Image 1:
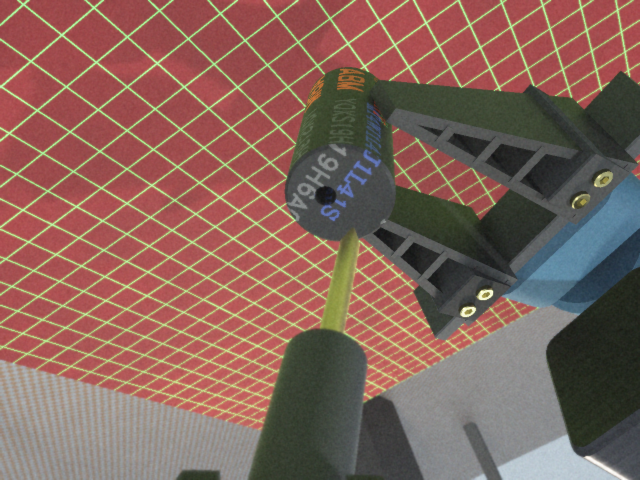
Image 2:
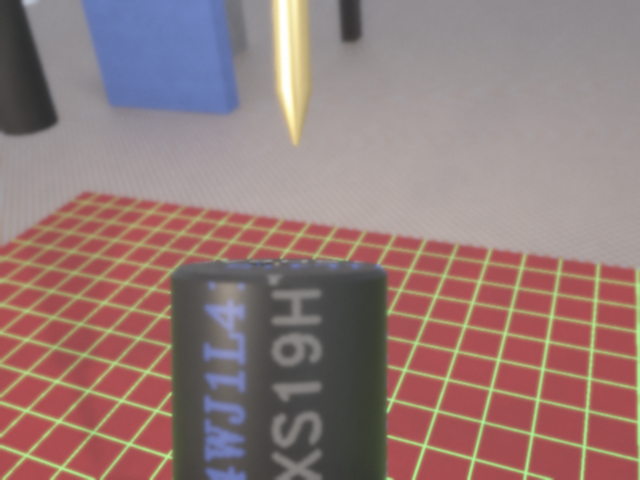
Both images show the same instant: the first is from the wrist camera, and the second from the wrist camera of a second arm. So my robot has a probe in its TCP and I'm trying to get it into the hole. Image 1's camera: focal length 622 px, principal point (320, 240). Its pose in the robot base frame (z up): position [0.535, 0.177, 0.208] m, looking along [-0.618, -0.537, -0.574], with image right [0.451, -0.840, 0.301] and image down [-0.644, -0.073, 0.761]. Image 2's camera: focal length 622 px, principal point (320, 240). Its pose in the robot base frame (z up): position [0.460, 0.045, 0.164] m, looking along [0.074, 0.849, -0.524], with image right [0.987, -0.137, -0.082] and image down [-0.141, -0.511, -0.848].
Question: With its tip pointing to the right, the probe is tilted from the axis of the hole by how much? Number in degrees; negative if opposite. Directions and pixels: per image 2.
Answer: 2

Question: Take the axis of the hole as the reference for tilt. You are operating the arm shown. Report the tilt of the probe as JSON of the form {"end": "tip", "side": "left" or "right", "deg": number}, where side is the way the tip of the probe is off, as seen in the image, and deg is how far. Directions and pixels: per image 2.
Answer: {"end": "tip", "side": "right", "deg": 2}

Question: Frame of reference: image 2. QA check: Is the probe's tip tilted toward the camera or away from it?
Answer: The tip is tilted 4° toward the camera.

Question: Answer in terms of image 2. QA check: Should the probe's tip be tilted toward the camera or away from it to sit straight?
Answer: The tip should be tilted 4° away from the camera.

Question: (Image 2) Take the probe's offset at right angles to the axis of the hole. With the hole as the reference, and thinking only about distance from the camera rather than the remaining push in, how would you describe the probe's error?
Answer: Closer to the camera than the target

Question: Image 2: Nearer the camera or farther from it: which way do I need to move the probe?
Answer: Farther from it.

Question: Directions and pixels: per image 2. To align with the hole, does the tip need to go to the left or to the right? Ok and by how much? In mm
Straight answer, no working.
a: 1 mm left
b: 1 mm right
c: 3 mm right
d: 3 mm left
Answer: d
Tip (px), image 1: (353, 228)
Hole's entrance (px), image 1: (325, 195)
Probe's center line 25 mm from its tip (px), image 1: (336, 308)
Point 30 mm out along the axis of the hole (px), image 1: (313, 278)
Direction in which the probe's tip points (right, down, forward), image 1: [0.15, -0.53, 0.83]
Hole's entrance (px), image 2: (268, 263)
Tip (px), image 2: (296, 145)
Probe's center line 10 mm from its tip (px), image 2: (292, 51)
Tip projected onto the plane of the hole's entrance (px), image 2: (296, 267)
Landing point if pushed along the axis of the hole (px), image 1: (354, 196)

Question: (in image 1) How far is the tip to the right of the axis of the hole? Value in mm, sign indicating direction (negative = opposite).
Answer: 6

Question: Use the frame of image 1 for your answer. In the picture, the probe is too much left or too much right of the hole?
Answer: Too much right
